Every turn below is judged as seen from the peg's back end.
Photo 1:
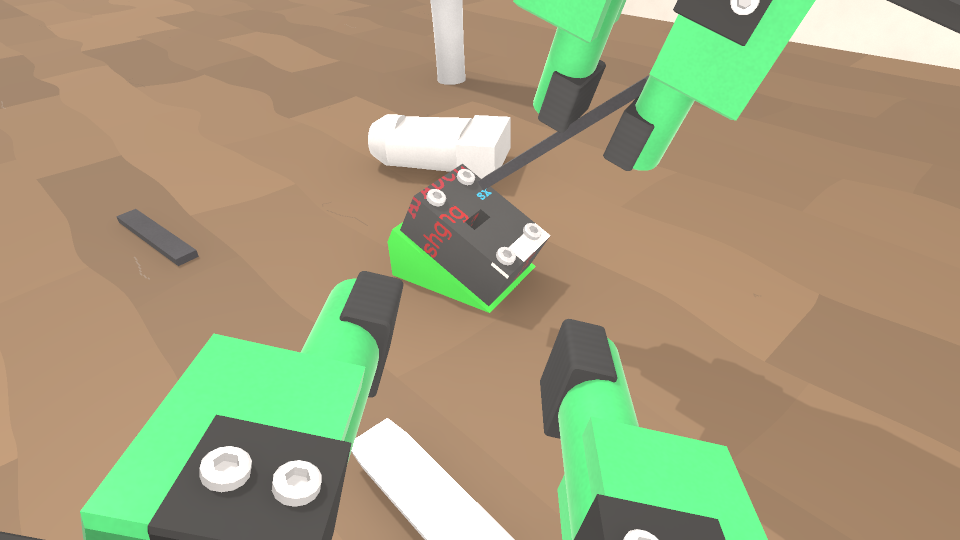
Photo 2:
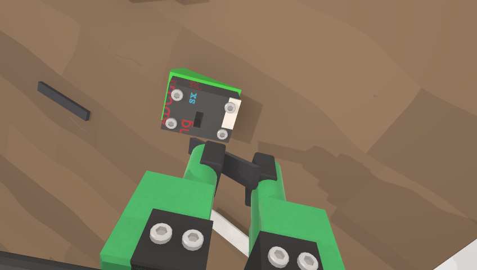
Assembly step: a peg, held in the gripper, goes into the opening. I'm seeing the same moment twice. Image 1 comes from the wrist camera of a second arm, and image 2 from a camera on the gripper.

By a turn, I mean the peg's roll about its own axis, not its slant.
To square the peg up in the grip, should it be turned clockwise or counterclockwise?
clockwise
